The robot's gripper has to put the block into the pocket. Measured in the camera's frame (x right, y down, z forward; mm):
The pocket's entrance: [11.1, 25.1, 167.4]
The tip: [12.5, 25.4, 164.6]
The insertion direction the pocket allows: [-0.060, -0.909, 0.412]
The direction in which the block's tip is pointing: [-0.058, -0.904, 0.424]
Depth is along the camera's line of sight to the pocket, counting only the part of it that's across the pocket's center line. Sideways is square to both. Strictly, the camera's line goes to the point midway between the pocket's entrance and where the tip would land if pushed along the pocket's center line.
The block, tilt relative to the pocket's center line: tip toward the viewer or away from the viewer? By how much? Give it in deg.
Away, 1°
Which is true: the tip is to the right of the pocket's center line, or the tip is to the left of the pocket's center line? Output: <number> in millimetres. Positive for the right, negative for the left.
2
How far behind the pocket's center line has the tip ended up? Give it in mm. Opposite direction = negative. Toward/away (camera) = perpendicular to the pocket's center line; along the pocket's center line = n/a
-2
